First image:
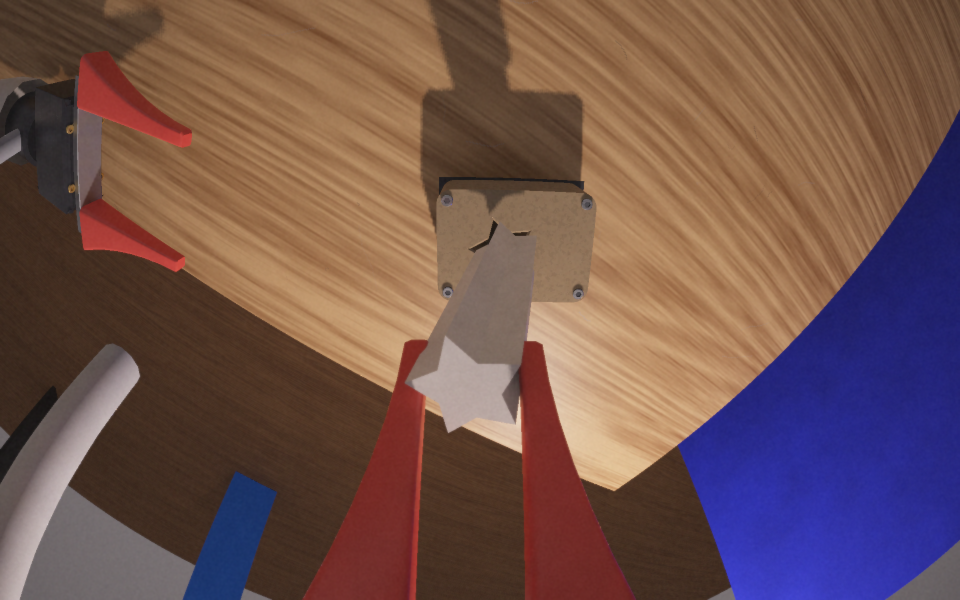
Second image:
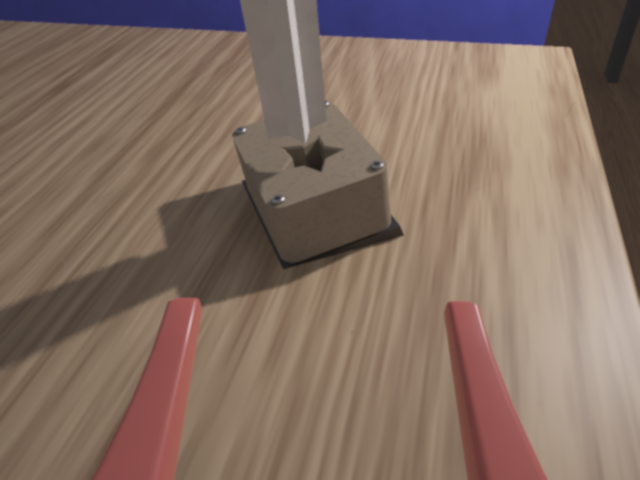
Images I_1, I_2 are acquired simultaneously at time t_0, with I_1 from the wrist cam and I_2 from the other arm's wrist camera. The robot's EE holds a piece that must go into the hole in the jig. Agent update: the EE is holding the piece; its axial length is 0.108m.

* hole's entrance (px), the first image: (502, 249)
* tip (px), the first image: (509, 252)
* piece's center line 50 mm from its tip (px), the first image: (496, 294)
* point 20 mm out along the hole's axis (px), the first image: (504, 262)
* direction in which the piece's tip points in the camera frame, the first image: [0.17, -0.40, 0.90]
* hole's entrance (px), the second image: (309, 154)
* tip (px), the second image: (294, 124)
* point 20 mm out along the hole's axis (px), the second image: (302, 119)
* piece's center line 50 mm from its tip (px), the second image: (279, 26)
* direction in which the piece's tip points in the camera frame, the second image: [0.08, 0.62, 0.78]
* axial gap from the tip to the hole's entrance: 18 mm
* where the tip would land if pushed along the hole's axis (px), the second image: (300, 154)
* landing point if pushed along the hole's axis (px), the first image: (506, 241)
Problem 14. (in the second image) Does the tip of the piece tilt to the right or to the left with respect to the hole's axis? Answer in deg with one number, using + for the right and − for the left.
-3
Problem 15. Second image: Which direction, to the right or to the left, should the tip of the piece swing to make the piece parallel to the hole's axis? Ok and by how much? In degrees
right, 3°
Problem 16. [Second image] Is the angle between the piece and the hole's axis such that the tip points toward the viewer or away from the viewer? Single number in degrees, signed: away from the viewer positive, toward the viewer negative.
9
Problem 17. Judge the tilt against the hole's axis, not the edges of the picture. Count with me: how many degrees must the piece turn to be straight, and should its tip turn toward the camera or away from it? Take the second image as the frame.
9 degrees, toward the camera.
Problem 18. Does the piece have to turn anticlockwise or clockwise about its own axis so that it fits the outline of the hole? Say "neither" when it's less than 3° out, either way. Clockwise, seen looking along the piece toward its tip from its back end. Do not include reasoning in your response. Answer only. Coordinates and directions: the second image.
neither
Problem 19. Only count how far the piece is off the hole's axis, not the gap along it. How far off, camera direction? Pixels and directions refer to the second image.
1 mm too far from the camera.
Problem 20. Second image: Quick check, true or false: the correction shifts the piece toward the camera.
True
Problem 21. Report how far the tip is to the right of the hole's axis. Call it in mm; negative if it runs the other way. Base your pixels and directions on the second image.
-4
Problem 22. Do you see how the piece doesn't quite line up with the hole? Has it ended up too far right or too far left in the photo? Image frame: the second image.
It's ended up too far left.
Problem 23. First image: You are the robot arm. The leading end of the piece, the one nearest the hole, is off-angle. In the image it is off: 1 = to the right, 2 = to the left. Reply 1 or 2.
1
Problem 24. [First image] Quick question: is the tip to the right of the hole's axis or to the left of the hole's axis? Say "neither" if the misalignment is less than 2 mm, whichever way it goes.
right
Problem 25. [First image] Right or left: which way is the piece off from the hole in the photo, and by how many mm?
Right, 3 mm
